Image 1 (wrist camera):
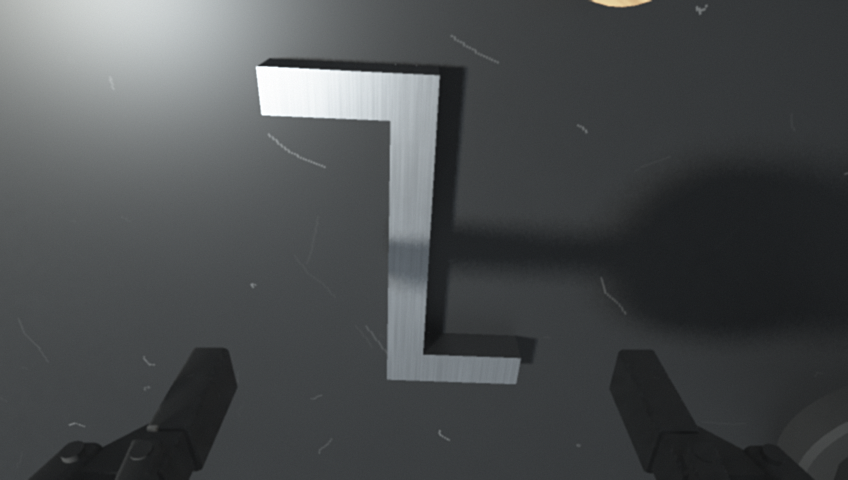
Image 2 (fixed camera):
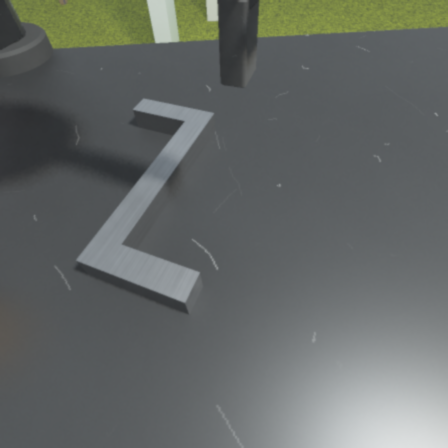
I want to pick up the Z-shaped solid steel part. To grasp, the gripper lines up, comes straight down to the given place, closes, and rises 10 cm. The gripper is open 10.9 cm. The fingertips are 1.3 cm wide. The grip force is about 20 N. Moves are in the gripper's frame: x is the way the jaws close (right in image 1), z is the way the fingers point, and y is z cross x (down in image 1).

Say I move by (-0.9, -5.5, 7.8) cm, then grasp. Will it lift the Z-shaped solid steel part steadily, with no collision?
No.

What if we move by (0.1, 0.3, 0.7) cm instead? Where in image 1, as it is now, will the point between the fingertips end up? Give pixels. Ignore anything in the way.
(428, 360)

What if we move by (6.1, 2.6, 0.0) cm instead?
(618, 430)

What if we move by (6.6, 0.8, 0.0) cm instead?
(646, 389)

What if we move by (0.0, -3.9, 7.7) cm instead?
(424, 148)
